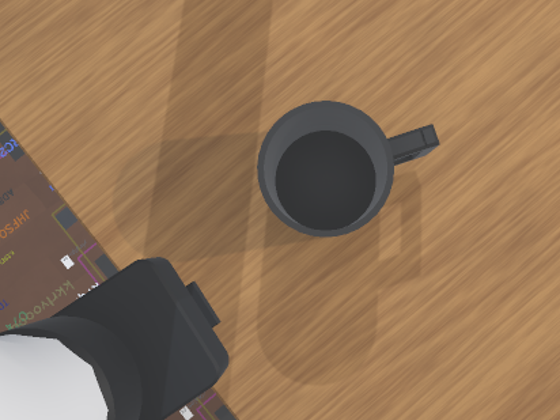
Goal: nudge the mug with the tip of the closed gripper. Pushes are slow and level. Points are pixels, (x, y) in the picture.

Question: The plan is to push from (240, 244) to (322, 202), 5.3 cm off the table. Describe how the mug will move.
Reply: It slides, and turns counterclockwise by about 10° (seen from above).

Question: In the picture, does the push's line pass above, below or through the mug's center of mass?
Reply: Below it

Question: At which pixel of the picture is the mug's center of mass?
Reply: (335, 172)
